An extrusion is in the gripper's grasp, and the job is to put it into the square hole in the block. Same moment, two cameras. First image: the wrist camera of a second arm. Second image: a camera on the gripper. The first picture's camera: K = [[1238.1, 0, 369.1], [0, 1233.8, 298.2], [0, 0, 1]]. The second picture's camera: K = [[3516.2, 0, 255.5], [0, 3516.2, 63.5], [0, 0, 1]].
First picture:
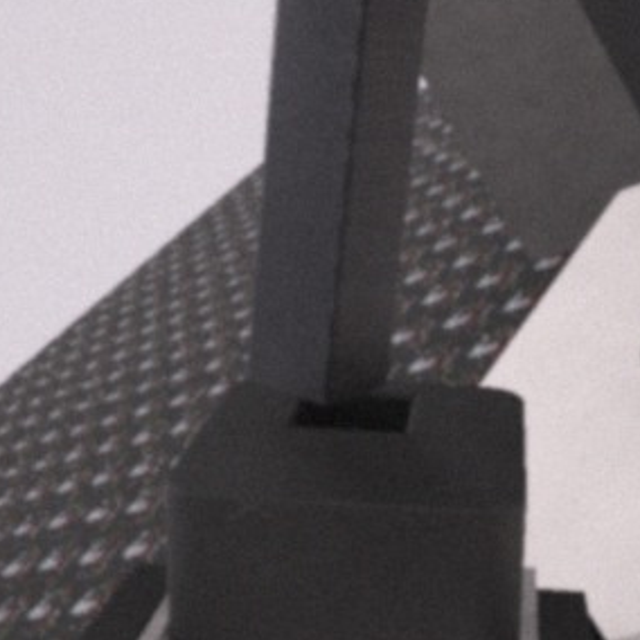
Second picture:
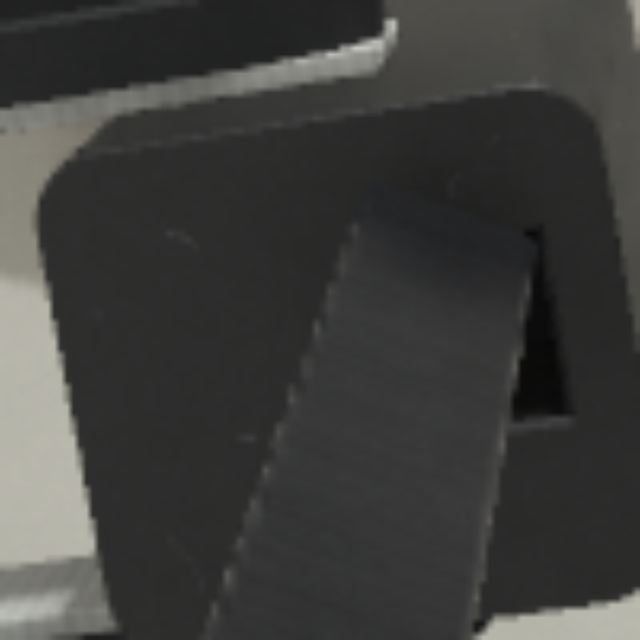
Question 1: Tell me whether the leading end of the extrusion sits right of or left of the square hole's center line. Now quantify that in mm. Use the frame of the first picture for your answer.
Left, 3.6 mm
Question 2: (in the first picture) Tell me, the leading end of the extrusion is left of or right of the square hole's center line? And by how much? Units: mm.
Left, 3.6 mm
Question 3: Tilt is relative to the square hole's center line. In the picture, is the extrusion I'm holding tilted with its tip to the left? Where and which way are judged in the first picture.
Yes
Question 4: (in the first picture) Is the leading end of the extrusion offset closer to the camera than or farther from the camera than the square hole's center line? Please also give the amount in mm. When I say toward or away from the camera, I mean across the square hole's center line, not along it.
Closer, 0.6 mm
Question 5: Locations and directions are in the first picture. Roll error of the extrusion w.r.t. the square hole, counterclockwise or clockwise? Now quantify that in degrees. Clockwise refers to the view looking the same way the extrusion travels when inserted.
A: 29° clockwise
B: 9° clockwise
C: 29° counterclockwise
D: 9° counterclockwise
A
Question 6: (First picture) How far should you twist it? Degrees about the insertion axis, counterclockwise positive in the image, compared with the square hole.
+29
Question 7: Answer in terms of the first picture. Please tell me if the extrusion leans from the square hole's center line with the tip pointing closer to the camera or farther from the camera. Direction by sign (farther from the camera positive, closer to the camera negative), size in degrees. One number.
1
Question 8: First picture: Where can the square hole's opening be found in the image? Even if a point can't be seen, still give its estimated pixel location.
(355, 409)
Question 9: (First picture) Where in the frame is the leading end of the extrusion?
(317, 380)
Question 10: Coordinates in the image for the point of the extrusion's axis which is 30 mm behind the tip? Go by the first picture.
(347, 61)
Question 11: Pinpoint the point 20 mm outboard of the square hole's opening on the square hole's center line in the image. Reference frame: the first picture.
(357, 204)
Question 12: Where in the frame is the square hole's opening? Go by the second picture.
(458, 338)
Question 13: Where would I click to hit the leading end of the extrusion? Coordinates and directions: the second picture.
(424, 292)
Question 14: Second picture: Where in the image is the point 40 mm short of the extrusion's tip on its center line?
(351, 565)
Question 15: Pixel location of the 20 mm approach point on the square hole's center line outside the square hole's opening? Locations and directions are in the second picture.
(426, 430)
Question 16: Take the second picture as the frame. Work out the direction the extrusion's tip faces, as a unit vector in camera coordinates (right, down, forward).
[0.13, -0.23, 0.96]
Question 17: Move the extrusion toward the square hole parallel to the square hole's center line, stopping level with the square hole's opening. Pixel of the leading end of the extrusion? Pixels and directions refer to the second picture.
(428, 280)
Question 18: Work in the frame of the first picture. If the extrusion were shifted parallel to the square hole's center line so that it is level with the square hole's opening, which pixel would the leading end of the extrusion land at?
(317, 411)
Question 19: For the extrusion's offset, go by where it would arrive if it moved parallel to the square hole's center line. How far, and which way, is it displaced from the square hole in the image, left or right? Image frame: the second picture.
1.6 mm left
